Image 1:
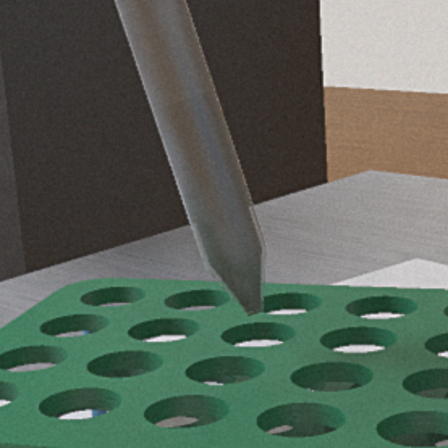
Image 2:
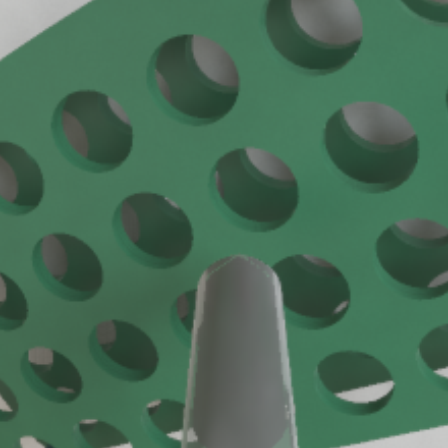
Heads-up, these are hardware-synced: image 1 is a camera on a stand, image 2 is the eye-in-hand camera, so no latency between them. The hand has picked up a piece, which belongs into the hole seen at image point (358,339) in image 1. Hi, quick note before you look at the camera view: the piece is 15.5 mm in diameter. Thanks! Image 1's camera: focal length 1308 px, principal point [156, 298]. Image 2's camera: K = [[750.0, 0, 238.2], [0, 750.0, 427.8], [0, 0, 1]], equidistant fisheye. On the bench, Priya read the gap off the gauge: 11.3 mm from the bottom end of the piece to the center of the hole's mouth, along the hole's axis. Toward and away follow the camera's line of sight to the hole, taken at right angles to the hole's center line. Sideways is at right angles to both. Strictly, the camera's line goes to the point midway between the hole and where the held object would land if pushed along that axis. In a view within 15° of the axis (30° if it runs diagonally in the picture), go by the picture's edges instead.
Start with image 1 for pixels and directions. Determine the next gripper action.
Swing the piece's tail end 15 degrees right and 7 degrees to the near side, pivoting on its leading end. Move the piece 2.5 cm right and 1.0 cm to the far side. Then push it straight in.
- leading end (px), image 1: [254, 312]
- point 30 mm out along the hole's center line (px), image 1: [353, 222]
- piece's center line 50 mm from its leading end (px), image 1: [188, 114]
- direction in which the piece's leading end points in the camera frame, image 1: [0.32, 0.94, 0.14]
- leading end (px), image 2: [239, 262]
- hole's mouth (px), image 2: [208, 324]
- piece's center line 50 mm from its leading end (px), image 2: [239, 407]
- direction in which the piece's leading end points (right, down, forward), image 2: [0.00, -0.60, 0.80]
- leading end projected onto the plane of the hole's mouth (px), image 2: [253, 237]
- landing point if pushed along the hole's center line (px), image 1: [257, 357]

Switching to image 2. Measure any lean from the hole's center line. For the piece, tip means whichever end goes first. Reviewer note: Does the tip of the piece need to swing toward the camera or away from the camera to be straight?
The tip needs to swing 12° toward the camera.

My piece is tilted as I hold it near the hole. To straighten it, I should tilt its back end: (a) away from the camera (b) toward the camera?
a
